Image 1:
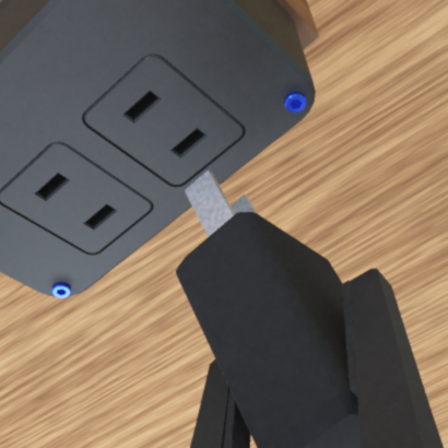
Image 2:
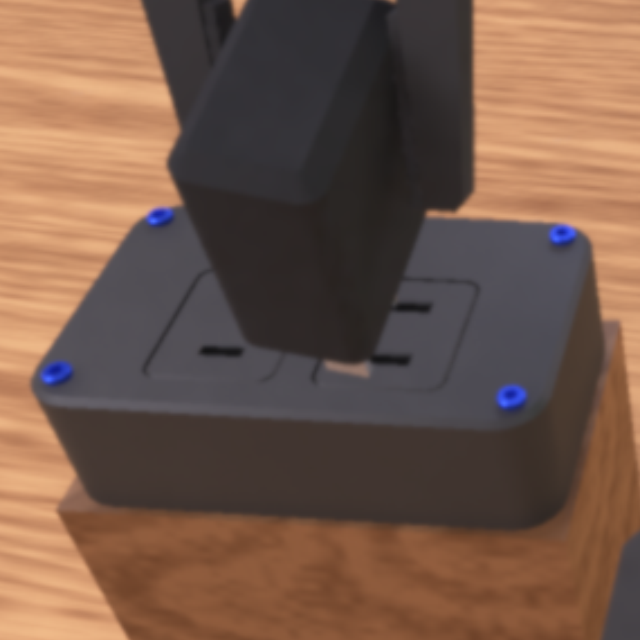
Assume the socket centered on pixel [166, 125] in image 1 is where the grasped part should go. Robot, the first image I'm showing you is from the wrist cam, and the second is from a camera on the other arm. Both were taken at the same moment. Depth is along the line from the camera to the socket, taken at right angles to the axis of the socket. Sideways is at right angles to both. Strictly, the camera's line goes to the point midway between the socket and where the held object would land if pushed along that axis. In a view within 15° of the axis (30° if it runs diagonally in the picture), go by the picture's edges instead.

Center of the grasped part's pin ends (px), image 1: (216, 192)
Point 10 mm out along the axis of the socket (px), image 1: (168, 156)
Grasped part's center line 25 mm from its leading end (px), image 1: (267, 286)
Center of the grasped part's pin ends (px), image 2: (363, 334)
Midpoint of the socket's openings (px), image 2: (398, 331)
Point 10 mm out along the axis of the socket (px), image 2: (385, 284)
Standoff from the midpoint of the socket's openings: 11 mm
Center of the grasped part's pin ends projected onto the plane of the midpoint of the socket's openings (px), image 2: (378, 386)
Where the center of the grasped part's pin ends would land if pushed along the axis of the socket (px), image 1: (212, 158)
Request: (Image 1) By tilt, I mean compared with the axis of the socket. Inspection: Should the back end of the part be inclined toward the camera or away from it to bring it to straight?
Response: The back end should be inclined 7.3° toward the camera.
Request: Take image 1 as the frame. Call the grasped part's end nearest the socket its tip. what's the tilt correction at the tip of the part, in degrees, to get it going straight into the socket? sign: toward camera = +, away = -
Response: -7.3°
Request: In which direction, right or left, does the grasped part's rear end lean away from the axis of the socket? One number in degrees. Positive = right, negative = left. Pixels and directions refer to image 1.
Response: 16.4
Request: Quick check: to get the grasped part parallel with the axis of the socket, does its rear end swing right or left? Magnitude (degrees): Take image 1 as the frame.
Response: 16.4 degrees left
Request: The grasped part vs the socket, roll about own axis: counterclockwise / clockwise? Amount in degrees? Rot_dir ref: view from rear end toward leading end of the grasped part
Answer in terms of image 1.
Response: 4.0 degrees clockwise
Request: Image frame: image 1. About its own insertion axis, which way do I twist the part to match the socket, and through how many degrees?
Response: Counterclockwise, through 4.0 degrees.
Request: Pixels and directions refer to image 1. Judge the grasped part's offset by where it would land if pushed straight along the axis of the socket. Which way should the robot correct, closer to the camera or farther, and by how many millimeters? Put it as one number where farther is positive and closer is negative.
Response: -9 mm
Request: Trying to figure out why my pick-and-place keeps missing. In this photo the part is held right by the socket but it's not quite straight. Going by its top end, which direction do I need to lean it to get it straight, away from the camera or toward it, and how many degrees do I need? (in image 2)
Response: Away from the camera, 17.9°
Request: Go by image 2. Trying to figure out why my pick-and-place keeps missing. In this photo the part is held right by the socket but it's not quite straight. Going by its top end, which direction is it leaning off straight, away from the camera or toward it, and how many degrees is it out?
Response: Toward the camera, 17.9°
